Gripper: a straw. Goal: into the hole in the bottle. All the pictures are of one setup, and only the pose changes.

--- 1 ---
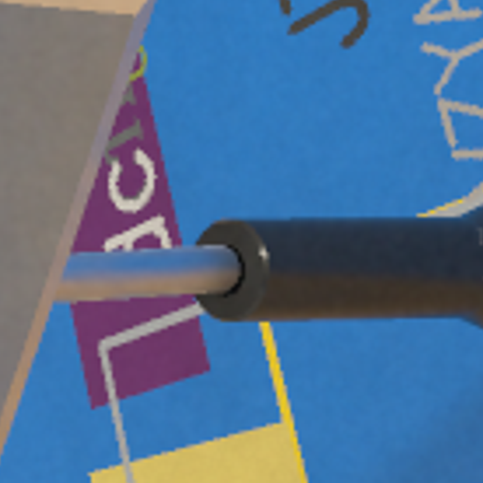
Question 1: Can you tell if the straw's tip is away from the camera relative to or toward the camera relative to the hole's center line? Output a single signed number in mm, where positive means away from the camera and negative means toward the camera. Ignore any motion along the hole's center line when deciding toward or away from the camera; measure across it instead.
-0.1

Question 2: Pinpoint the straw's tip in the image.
(219, 268)

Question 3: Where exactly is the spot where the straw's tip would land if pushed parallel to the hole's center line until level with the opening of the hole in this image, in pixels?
(225, 268)

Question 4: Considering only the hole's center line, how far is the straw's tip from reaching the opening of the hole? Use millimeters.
0.8 mm

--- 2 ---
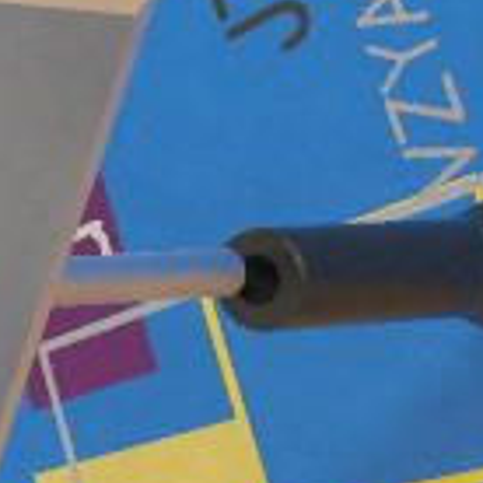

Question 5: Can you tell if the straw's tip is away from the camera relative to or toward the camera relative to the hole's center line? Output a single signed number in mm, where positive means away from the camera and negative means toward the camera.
0.5

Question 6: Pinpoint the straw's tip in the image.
(225, 272)

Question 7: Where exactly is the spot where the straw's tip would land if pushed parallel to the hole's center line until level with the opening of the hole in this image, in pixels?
(251, 270)

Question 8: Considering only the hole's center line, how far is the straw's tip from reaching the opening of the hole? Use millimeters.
3.9 mm

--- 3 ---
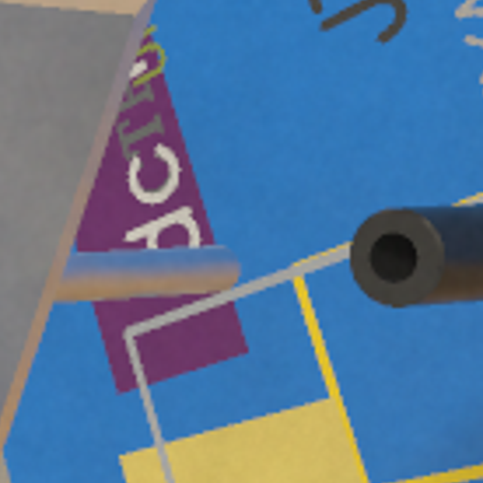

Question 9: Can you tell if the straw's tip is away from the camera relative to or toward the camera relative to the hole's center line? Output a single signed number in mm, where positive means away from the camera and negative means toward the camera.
0.0

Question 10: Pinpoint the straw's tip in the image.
(219, 268)

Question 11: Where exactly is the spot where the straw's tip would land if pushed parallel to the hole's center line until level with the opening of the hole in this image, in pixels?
(393, 257)

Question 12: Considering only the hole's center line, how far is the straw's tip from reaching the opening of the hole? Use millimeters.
26.7 mm

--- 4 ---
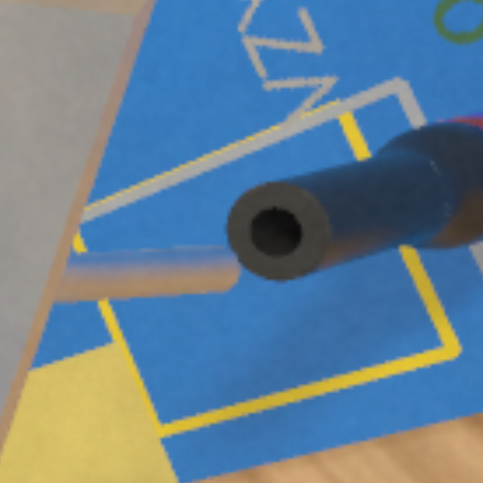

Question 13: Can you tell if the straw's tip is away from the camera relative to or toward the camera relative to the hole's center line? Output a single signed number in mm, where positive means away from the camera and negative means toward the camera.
-0.2

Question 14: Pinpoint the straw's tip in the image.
(219, 268)

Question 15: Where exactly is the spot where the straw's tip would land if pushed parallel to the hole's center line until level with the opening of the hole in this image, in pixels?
(283, 250)

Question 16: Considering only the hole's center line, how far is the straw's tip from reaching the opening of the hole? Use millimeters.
13.9 mm

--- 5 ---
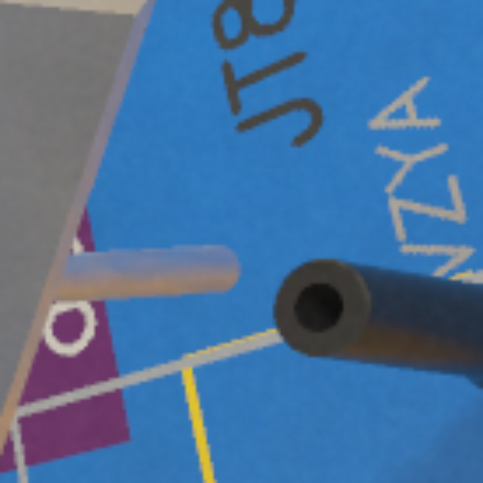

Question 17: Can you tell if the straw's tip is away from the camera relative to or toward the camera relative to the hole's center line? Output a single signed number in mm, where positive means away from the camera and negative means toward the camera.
-1.4

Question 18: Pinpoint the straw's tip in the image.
(219, 268)

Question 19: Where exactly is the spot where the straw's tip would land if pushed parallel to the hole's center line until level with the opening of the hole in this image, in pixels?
(334, 286)

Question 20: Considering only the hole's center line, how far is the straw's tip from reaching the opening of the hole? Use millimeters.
19.7 mm

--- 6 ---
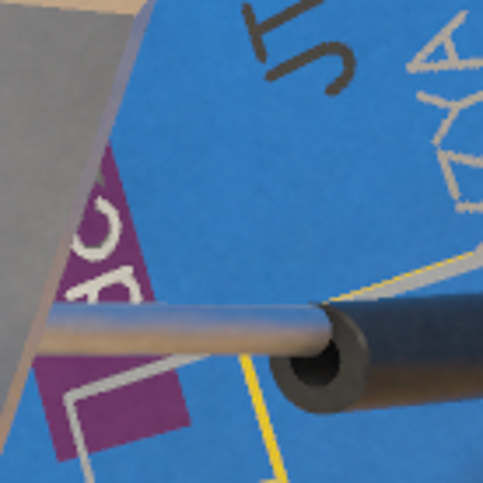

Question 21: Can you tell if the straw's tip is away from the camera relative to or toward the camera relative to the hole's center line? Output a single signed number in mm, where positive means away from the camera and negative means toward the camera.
-0.3

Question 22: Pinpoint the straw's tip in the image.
(310, 330)

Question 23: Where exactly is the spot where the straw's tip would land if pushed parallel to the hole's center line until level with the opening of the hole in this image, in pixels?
(313, 330)

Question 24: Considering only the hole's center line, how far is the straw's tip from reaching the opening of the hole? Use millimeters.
0.5 mm

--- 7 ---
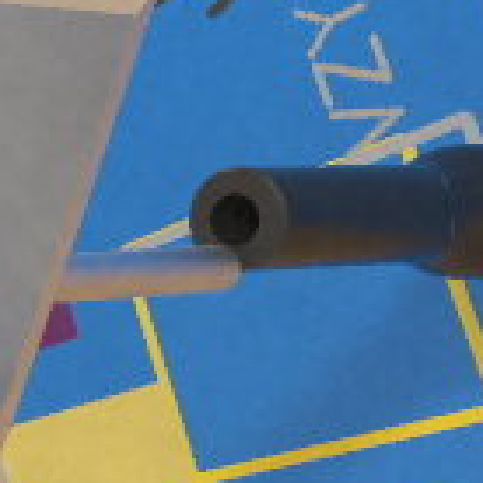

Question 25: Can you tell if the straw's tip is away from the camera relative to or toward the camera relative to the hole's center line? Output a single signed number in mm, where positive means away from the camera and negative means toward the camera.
1.8

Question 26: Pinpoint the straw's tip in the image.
(219, 268)

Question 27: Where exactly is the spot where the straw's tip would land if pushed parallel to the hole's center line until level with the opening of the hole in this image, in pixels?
(221, 268)

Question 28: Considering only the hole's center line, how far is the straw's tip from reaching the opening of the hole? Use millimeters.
0.4 mm

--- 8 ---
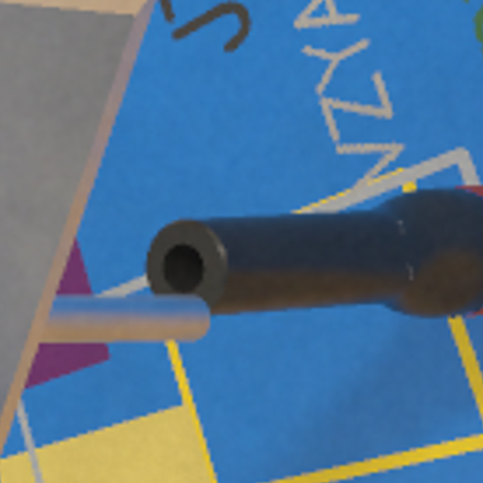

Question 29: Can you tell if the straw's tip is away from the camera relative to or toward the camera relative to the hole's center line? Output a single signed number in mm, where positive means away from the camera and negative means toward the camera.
-5.0

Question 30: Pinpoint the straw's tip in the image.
(190, 317)

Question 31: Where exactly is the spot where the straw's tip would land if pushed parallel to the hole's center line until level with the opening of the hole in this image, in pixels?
(222, 315)

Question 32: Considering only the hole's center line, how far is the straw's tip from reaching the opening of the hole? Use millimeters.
4.8 mm
